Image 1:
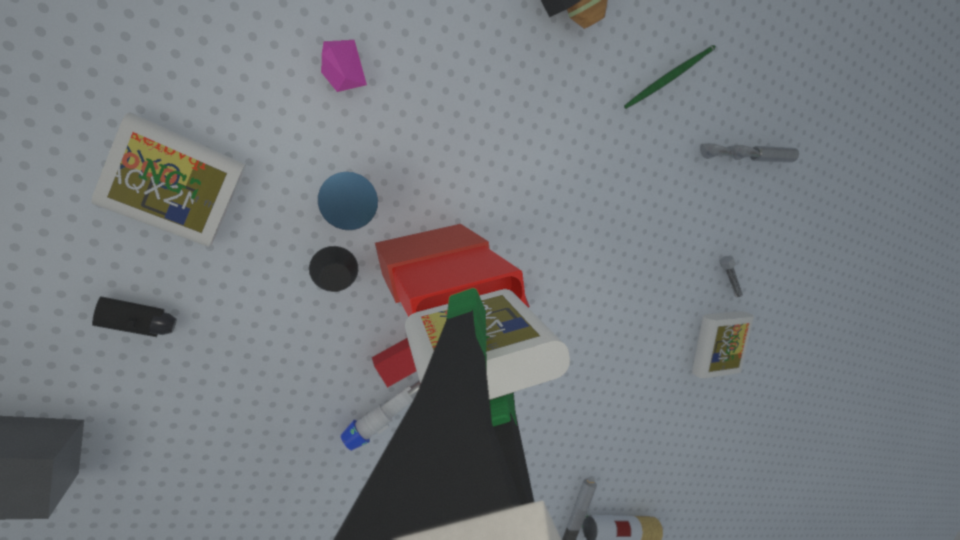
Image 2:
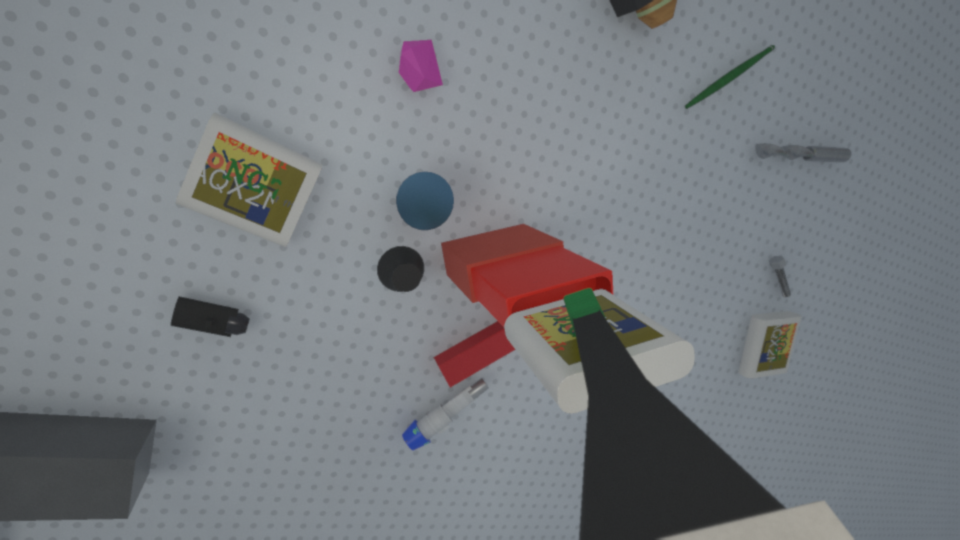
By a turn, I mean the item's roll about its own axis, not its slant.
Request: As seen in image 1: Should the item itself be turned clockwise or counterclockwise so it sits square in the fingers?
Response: Counterclockwise

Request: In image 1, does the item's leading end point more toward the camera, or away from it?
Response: Away

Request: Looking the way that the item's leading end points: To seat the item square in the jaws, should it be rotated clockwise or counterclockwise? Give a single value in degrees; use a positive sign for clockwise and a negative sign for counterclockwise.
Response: -12
